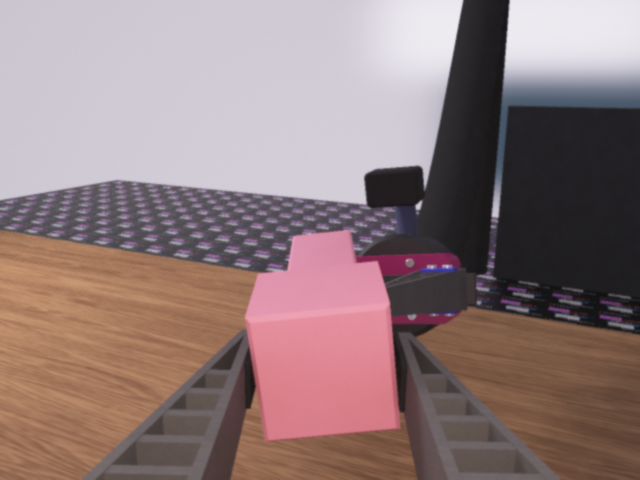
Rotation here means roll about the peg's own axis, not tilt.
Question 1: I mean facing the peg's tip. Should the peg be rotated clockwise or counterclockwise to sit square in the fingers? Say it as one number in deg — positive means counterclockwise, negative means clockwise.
+7
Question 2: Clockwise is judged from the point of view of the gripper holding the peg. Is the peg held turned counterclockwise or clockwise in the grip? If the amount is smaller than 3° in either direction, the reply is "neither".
Counterclockwise
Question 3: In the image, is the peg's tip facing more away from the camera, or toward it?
Away
